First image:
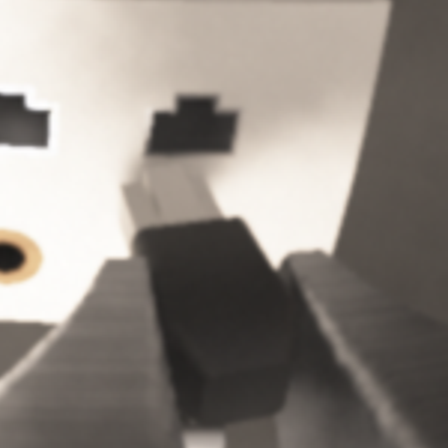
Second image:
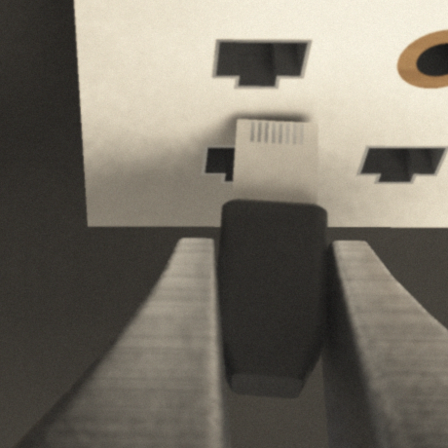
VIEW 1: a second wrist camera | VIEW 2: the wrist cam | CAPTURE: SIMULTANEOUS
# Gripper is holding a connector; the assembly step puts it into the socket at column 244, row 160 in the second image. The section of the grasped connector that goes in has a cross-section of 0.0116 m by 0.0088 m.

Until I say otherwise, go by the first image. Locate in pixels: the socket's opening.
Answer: (192, 133)
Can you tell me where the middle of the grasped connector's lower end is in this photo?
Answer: (159, 199)
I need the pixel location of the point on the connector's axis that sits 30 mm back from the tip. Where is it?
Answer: (221, 340)
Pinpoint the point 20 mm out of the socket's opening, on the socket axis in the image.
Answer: (218, 222)
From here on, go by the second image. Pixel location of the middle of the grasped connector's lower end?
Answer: (276, 132)
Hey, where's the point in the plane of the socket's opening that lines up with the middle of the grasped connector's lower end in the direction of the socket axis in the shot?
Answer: (275, 121)
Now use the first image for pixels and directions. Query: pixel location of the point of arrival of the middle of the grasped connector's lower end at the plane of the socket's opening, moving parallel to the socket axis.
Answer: (158, 190)
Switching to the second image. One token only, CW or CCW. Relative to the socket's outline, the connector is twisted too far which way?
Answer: CCW
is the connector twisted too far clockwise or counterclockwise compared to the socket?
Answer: counterclockwise
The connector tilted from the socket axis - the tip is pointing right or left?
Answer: right
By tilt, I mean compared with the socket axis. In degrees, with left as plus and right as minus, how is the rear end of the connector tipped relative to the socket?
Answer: +6.9°
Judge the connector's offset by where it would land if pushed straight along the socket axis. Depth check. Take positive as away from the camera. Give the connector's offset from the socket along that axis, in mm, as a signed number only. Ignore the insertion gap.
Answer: -9
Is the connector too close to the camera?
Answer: Yes.
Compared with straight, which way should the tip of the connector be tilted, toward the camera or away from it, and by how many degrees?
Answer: Away from the camera, 3.6°
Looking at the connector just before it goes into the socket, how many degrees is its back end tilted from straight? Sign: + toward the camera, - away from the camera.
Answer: -3.6°
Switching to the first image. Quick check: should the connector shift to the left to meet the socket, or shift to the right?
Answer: It should shift to the right.
